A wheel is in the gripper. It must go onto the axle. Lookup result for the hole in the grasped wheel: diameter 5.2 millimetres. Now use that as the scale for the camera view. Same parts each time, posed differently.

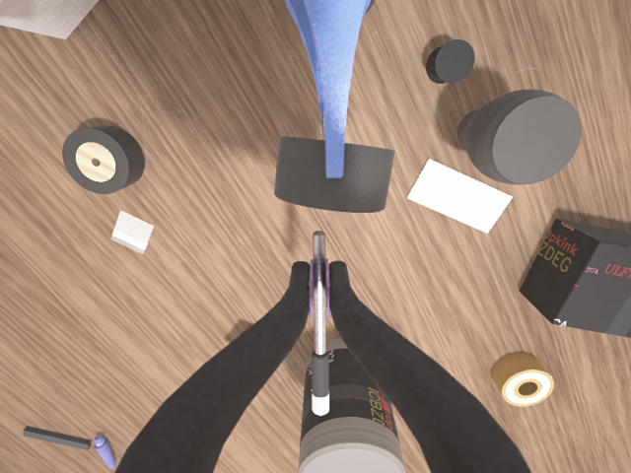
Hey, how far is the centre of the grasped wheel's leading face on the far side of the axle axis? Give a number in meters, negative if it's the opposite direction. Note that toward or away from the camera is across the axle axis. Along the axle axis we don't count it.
0.0004
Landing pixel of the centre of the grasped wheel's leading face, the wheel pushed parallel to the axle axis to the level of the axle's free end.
(329, 230)

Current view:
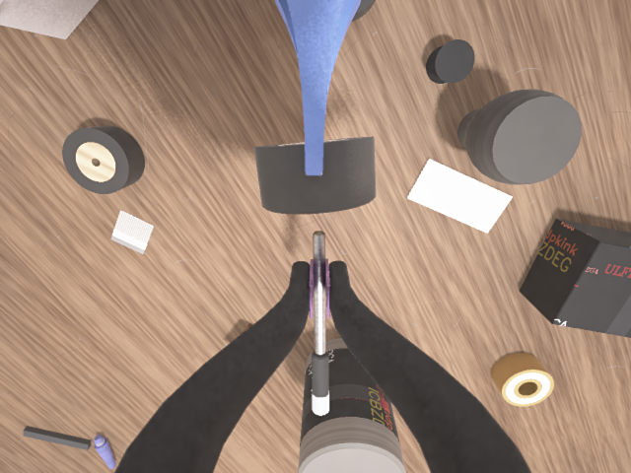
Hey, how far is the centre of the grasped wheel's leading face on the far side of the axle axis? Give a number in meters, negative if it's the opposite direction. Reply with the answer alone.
-0.0019
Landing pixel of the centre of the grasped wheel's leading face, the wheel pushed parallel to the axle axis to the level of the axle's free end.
(319, 232)

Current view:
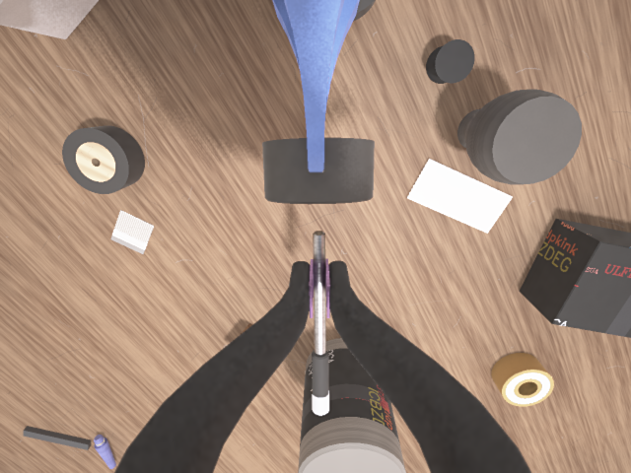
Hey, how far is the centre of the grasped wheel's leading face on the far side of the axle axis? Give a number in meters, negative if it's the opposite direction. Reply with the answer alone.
0.0047
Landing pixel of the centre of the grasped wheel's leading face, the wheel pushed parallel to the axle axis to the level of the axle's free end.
(319, 228)

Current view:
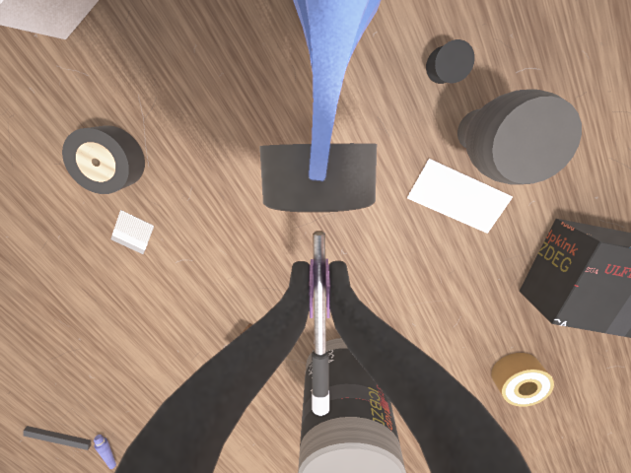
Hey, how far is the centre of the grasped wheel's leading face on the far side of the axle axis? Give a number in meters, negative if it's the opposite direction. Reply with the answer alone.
0.0002
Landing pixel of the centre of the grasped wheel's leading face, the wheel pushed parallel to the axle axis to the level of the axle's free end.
(319, 231)

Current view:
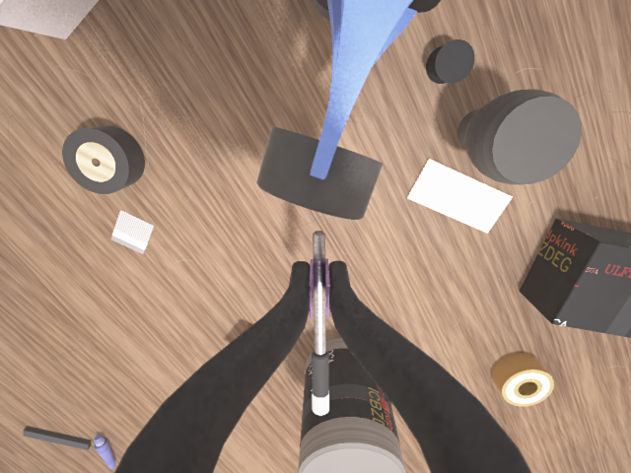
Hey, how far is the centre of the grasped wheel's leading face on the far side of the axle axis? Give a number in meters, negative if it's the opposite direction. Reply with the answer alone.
0.0003
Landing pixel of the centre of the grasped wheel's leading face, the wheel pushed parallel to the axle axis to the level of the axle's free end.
(310, 231)

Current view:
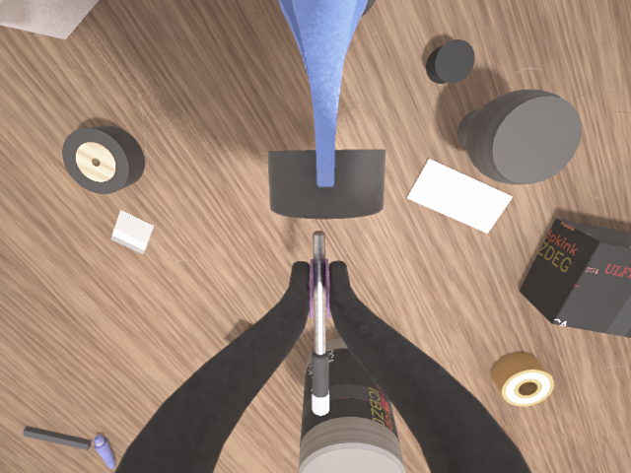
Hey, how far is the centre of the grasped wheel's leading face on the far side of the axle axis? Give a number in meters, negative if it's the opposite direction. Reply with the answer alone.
-0.0013
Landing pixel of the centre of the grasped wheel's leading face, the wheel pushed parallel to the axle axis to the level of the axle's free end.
(326, 232)

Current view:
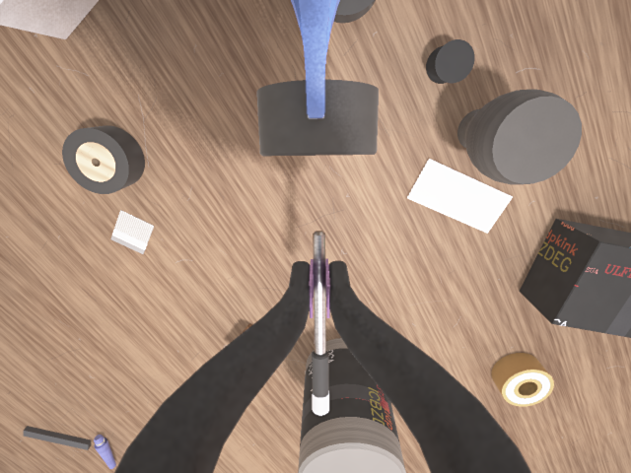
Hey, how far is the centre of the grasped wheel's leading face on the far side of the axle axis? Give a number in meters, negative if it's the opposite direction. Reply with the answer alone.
0.0000
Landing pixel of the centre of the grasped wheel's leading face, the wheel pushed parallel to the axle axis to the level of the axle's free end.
(319, 231)
